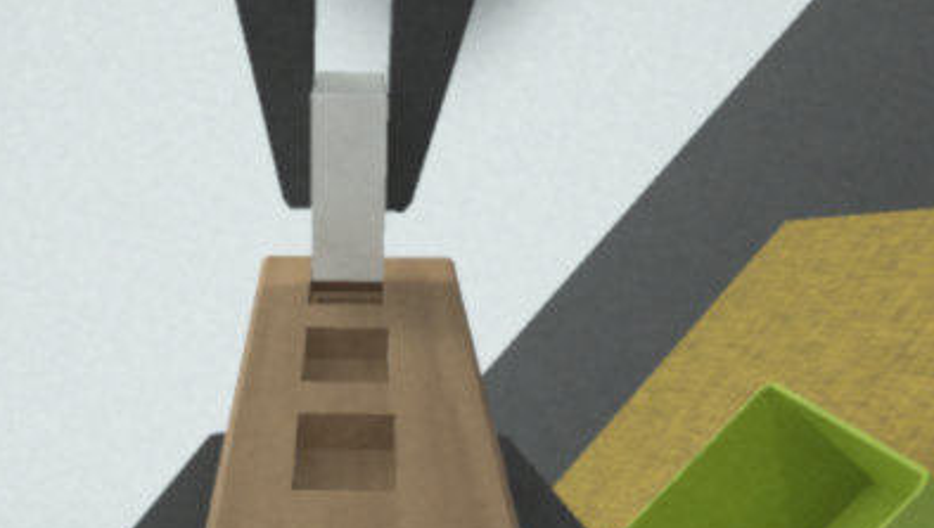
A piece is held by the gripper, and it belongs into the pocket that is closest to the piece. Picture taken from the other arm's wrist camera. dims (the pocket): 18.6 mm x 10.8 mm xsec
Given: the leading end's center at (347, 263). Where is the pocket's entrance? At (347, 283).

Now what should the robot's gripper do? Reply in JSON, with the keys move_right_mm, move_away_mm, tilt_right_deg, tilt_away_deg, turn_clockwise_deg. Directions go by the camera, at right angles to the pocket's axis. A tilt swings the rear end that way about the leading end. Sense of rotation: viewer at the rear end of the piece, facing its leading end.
{"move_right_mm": 0.0, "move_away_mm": 0.0, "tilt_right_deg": 0, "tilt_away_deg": 0, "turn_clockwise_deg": 0}

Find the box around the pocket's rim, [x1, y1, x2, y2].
[307, 263, 386, 304]

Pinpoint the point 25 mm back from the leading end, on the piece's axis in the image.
(349, 88)

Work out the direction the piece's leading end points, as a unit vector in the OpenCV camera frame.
[-0.01, 0.94, 0.35]

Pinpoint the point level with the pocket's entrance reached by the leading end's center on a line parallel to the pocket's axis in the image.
(347, 283)
